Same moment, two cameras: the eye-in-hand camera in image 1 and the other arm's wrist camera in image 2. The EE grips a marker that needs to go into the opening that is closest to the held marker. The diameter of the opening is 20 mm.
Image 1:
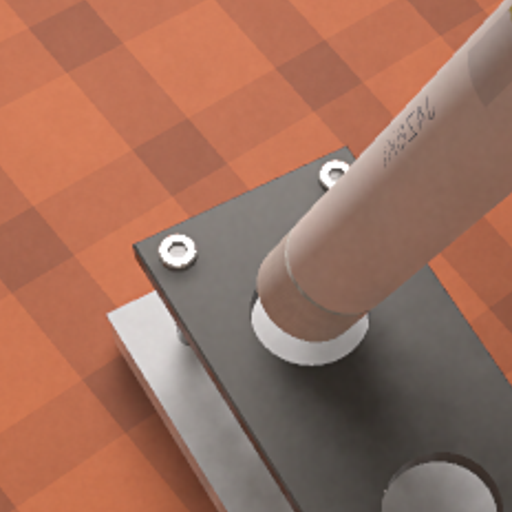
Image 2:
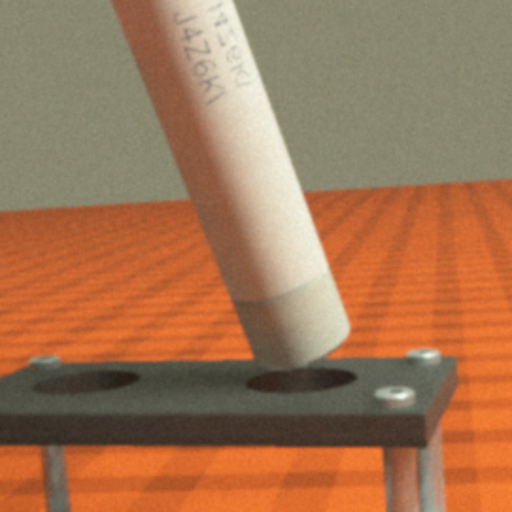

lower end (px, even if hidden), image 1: [306, 293]
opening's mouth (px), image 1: [311, 310]
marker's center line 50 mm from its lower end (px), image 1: [449, 158]
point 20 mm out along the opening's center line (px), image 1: [314, 258]
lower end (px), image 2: [303, 346]
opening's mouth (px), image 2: [300, 380]
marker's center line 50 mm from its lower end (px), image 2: [202, 80]
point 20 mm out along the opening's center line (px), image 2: [293, 267]
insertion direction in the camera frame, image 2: [0.07, 0.99, 0.11]
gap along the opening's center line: 5.9 mm
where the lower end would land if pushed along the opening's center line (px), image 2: [305, 379]
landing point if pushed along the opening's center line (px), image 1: [306, 308]
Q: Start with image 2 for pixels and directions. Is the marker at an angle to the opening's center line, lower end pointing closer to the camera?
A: no
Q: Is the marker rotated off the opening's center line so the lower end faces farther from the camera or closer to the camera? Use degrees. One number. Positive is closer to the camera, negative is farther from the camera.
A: -14
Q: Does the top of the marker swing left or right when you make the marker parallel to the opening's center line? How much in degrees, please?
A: right, 15°
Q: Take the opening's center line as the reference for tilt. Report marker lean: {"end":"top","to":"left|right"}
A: {"end":"top","to":"left"}
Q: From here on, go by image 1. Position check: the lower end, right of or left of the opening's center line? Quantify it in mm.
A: left, 0.8 mm
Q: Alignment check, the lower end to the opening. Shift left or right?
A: right
